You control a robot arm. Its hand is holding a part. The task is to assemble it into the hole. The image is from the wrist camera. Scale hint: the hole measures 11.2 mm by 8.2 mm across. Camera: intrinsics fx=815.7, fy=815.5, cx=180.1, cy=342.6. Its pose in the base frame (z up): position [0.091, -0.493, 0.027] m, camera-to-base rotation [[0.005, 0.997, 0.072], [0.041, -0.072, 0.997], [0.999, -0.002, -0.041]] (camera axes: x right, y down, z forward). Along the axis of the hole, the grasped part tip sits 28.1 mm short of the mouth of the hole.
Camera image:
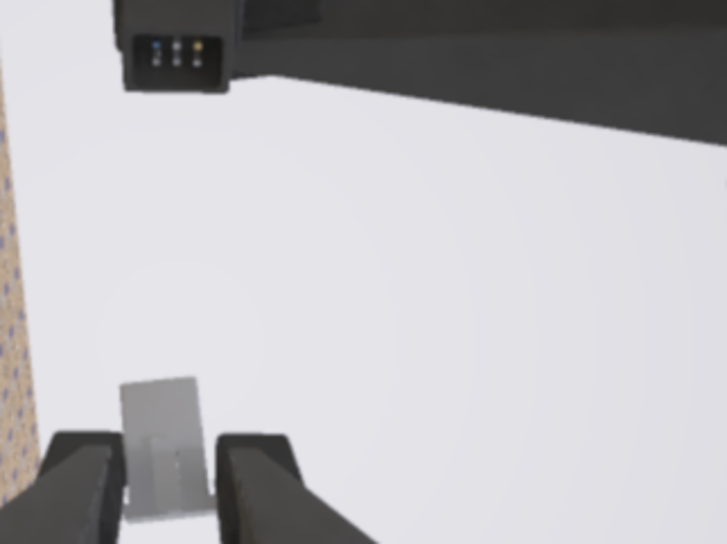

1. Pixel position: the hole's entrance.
[176, 62]
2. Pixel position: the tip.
[159, 385]
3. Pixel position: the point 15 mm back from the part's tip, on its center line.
[169, 495]
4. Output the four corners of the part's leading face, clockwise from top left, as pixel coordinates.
[118, 382], [196, 374], [198, 387], [124, 395]
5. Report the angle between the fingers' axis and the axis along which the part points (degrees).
57 degrees
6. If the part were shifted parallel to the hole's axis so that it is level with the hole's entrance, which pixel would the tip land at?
[163, 222]
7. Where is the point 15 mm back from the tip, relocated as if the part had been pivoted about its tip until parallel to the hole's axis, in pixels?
[156, 490]
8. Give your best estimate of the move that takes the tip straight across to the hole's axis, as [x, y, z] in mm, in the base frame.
[-17.4, -25.5, 3.3]
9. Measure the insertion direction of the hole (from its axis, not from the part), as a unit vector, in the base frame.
[-0.83, 0.56, -0.01]
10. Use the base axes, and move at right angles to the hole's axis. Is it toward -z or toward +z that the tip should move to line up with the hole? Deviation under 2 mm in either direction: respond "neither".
+z
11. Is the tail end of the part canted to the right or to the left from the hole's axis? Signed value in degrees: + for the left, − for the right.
-7
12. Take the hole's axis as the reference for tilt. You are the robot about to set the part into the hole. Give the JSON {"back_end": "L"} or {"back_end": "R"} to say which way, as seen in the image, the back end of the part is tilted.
{"back_end": "R"}
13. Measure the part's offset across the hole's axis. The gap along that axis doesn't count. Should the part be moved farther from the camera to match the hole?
No
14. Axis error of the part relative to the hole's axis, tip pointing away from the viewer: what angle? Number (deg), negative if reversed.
-13
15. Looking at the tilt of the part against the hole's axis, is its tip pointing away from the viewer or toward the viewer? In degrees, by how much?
toward, 13 degrees
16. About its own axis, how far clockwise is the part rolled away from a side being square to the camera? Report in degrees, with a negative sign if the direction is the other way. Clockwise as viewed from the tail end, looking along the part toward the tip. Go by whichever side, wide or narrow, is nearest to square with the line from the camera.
-3
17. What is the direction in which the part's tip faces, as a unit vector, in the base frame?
[-0.93, 0.36, -0.11]
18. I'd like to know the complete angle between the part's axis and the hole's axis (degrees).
14 degrees
